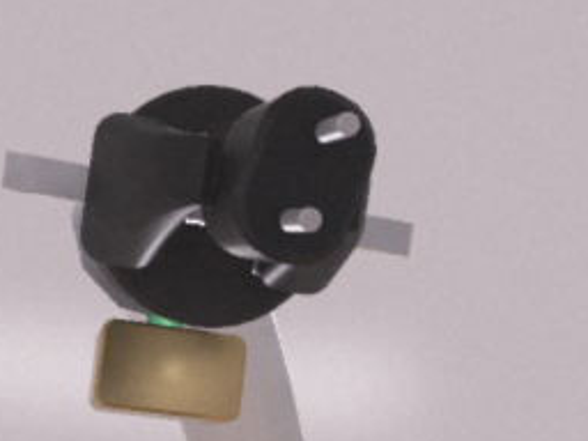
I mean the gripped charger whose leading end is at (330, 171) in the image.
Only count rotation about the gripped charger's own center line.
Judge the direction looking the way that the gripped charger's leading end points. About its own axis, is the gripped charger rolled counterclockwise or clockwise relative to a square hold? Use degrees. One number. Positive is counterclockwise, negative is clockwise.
13
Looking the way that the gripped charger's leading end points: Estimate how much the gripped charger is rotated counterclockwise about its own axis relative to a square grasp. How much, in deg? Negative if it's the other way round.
13
